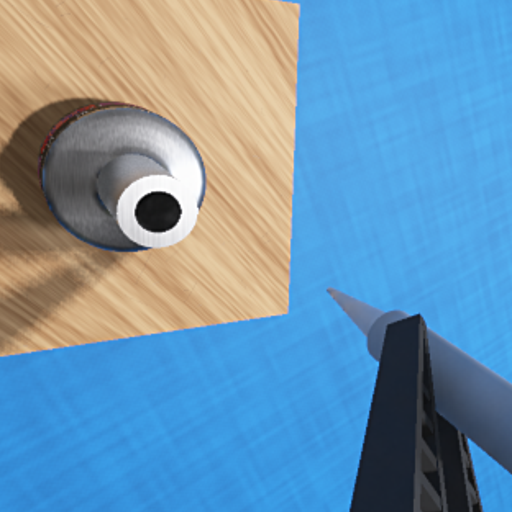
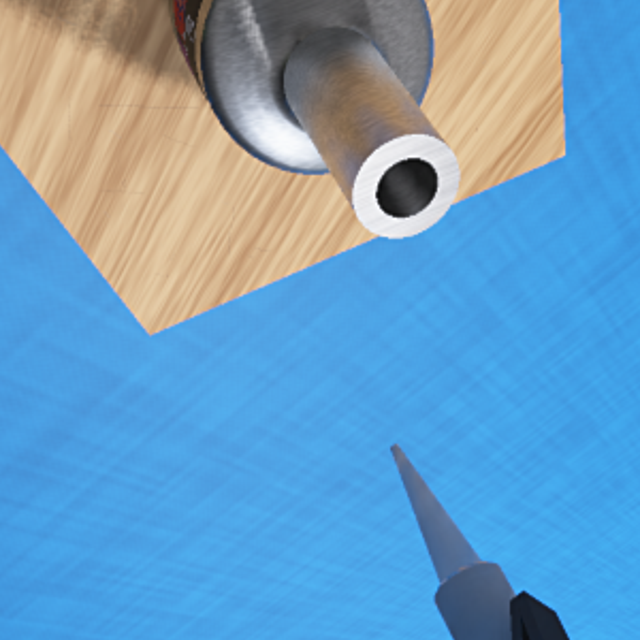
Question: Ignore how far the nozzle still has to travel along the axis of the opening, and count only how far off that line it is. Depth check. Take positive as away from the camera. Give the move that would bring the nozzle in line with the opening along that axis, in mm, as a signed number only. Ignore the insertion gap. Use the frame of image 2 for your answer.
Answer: -32.5
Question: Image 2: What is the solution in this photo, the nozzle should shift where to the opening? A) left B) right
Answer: B
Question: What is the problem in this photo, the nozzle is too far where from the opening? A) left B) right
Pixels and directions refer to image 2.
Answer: A
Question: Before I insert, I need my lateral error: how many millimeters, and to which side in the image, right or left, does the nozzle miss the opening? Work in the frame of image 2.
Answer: 22.4 mm, left
